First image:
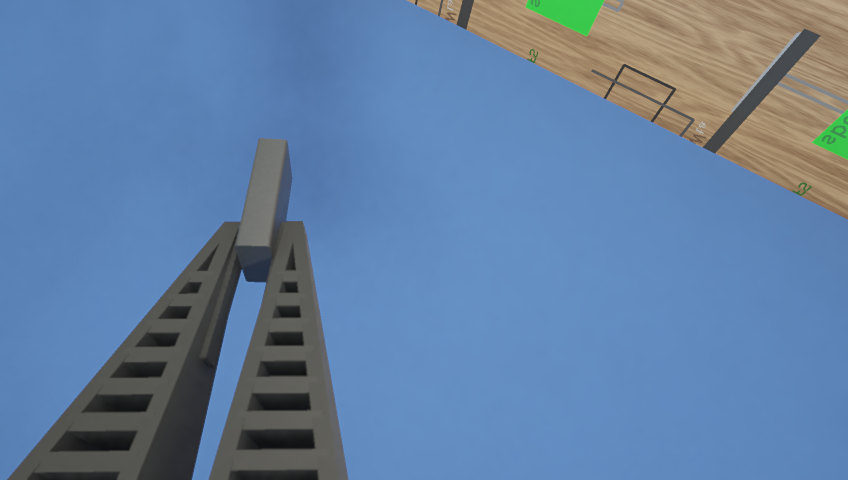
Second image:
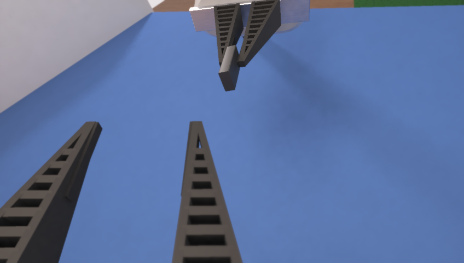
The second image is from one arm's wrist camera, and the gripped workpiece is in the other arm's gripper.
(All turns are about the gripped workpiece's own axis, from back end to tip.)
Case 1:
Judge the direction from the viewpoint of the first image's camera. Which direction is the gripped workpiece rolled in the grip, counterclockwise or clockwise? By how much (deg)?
clockwise, 7°
